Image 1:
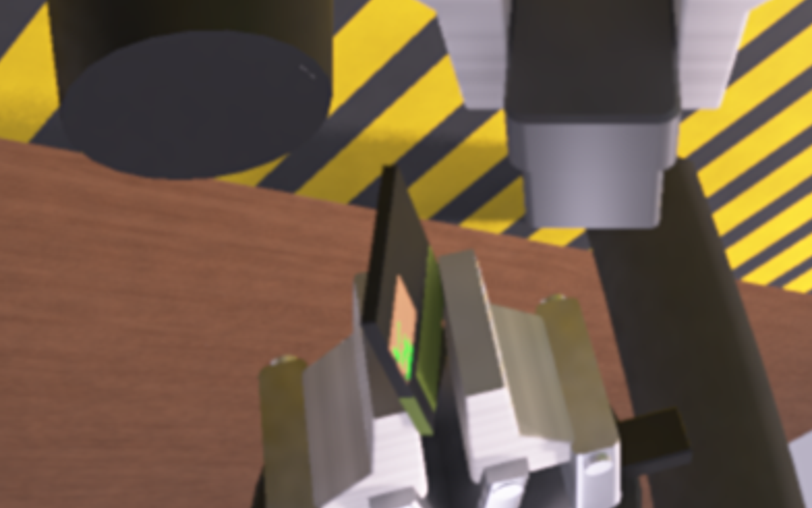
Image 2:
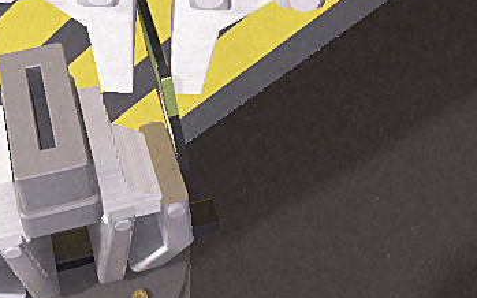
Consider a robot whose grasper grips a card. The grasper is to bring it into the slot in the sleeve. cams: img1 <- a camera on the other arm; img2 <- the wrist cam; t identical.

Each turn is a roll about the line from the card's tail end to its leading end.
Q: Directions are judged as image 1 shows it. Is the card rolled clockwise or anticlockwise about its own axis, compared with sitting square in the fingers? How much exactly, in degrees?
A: Clockwise, 15 degrees
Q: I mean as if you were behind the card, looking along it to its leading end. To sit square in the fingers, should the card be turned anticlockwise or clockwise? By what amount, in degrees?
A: Clockwise, 15 degrees
